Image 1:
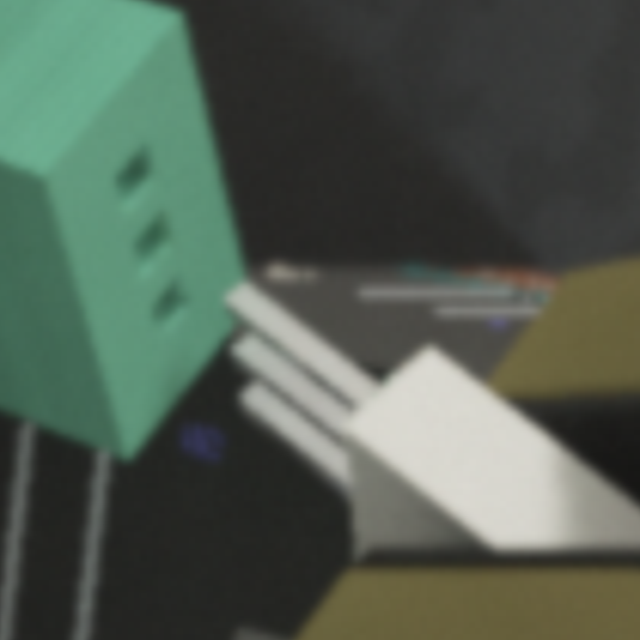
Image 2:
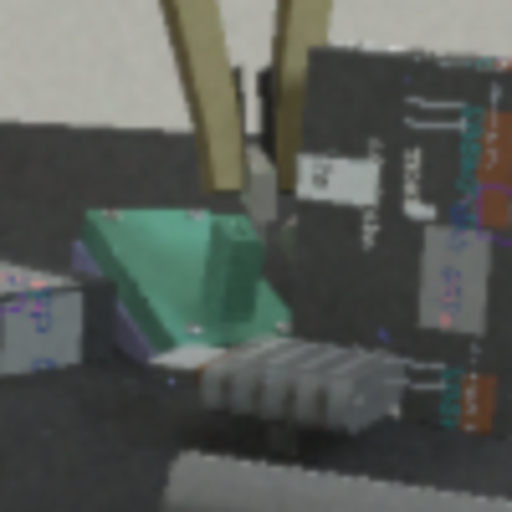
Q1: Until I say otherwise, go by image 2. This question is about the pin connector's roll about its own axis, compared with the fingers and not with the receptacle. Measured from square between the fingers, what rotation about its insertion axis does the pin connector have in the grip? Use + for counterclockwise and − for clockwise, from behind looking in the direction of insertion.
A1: 5°

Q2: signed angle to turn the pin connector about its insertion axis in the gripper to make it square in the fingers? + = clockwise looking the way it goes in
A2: +5°

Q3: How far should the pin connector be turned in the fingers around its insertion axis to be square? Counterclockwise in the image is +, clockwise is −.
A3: -5°

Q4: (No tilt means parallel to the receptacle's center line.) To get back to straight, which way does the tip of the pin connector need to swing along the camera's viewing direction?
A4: Toward the camera

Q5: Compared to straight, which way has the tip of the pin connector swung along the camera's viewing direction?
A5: Away from the camera

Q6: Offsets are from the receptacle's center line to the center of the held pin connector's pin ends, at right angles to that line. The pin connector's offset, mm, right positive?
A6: 5 mm

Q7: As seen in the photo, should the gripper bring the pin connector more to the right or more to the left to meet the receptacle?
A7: It should bring it more to the left.

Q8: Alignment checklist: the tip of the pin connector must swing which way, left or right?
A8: left

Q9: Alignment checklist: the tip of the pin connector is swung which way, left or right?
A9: right

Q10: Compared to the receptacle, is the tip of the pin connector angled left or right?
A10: Right.

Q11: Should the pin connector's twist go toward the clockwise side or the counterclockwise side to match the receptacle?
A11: clockwise

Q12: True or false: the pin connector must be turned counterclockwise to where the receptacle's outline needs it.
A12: False

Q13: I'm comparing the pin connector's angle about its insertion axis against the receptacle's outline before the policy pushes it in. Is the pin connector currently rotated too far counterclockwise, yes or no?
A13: Yes.

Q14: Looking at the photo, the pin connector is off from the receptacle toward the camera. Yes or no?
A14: Yes
